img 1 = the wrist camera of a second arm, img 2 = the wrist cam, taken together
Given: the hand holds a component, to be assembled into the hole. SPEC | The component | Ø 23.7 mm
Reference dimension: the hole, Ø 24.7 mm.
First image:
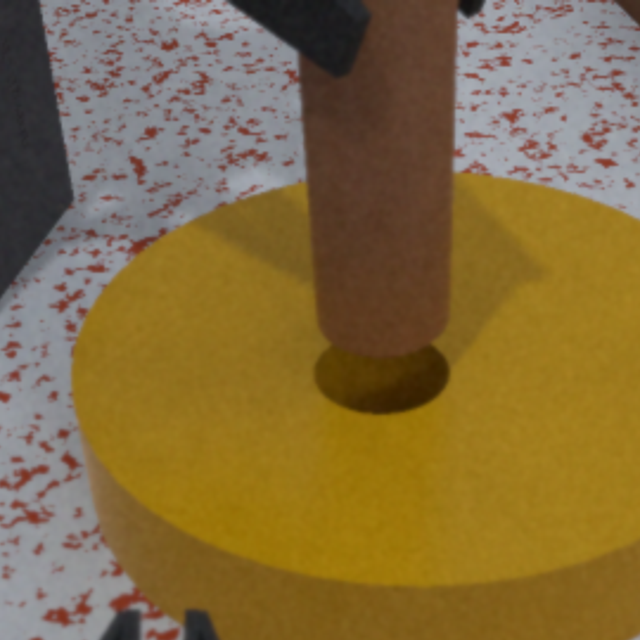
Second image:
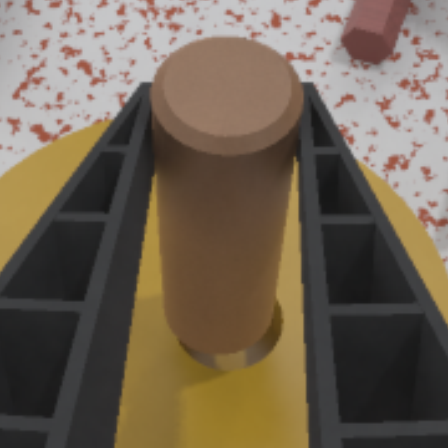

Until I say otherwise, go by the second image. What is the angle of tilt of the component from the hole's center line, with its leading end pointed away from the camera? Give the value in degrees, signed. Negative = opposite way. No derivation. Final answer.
-1
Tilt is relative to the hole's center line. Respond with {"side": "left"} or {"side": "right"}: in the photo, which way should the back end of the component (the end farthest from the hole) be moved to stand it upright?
{"side": "left"}
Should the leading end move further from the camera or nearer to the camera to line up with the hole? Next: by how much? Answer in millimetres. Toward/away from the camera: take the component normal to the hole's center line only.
1.3 mm further
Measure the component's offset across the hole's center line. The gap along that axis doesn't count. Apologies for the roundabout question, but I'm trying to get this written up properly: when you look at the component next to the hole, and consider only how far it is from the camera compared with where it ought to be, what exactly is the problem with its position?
It's too close to the camera
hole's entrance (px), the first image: [381, 371]
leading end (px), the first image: [383, 322]
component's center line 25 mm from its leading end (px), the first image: [380, 201]
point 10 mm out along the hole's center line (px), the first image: [381, 326]
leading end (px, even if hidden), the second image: [218, 309]
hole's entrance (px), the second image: [228, 320]
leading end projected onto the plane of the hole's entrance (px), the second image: [220, 326]
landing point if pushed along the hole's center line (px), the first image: [382, 363]
